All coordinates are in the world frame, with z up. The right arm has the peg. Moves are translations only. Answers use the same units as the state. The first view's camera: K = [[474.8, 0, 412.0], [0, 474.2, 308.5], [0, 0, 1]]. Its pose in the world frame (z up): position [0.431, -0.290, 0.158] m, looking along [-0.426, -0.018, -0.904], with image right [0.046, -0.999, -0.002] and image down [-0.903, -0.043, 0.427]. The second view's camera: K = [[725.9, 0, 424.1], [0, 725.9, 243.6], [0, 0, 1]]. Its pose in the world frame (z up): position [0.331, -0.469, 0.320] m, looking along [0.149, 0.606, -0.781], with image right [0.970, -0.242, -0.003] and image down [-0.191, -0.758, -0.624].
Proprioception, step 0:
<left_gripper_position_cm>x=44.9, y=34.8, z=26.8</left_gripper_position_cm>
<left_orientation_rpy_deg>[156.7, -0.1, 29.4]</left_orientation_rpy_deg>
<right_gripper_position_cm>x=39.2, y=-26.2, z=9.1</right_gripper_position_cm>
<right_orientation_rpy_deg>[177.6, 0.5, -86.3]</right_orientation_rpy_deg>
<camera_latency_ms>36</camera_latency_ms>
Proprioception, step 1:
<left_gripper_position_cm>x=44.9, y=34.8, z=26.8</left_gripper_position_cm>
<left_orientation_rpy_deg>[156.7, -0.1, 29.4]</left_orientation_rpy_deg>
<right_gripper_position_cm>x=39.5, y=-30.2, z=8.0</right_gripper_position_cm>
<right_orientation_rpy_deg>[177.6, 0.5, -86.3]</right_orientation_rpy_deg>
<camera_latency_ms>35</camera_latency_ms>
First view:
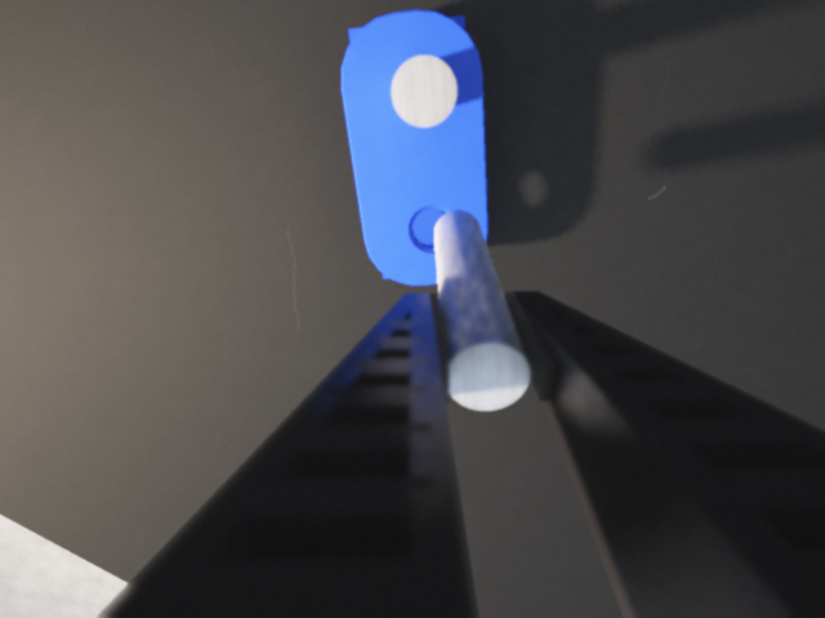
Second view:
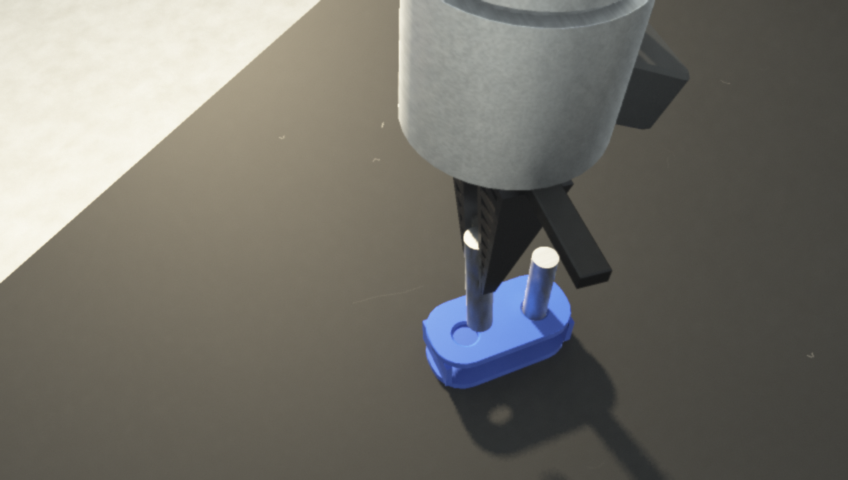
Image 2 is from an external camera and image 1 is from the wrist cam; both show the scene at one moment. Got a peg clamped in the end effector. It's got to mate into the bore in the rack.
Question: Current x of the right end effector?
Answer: 39.5
